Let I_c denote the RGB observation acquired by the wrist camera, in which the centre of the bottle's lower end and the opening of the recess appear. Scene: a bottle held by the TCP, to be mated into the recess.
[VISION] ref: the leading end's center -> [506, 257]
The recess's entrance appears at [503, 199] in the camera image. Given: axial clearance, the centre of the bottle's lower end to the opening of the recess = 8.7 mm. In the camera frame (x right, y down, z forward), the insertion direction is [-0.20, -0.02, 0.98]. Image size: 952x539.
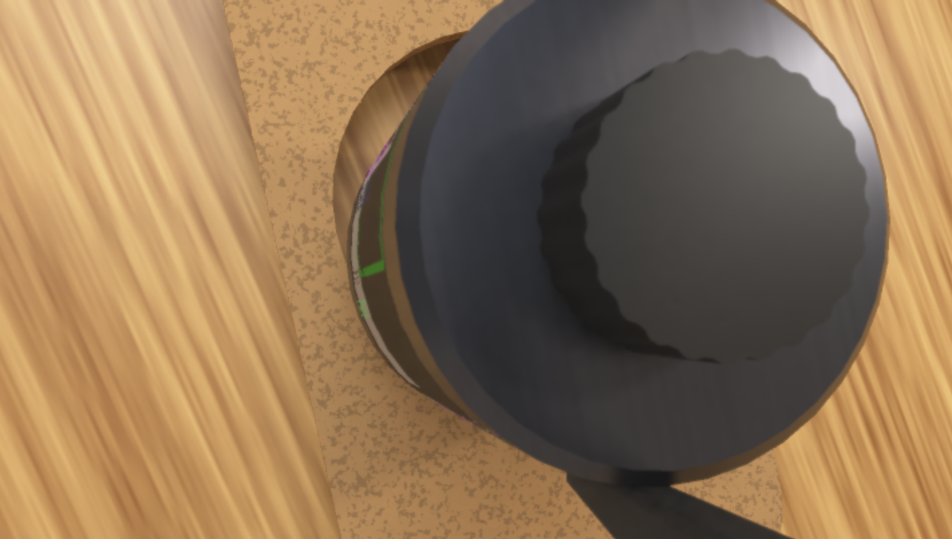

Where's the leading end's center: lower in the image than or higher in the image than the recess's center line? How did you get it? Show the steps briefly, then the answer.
Leading end at [506, 257], recess at [503, 199]
Gap along the axis ≈ 8.7 mm
Pushed straight in, it lands at [493, 259]
Its miss has a component of 53.9 px toward the bottom of the picture
Scale that way ≈ 5.71 px/mm
Offset = 53.9 / 5.71 = 9.4 mm
Answer: lower
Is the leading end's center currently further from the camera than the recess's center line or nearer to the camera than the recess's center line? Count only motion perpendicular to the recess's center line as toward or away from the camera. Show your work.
Leading end at [506, 257], recess at [503, 199]
Gap along the axis ≈ 8.7 mm
Pushed straight in, it lands at [493, 259]
Its miss has a component of 29.1 px nearer to the camera
Scale that way ≈ 5.5 px/mm
Offset = 29.1 / 5.5 = 5.3 mm
Answer: nearer
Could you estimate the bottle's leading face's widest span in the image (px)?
298 px
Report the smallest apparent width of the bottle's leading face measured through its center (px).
285 px
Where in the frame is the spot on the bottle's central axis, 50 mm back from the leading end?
[630, 229]
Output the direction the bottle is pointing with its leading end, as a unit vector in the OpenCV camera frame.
[-0.20, -0.02, 0.98]
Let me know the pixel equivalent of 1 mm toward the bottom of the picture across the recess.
5.7
